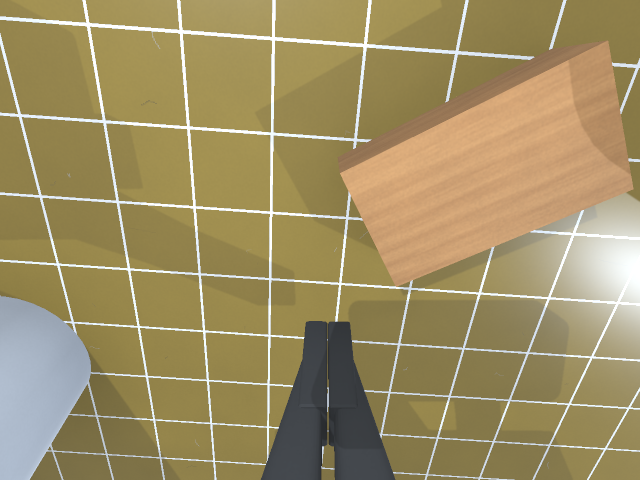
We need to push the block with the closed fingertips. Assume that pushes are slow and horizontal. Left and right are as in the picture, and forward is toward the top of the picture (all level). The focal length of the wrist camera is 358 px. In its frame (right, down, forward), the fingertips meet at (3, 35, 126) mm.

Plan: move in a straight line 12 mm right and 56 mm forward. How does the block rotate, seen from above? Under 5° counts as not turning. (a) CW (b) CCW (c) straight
a

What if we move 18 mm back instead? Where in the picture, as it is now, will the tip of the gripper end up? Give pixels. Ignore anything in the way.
(327, 376)
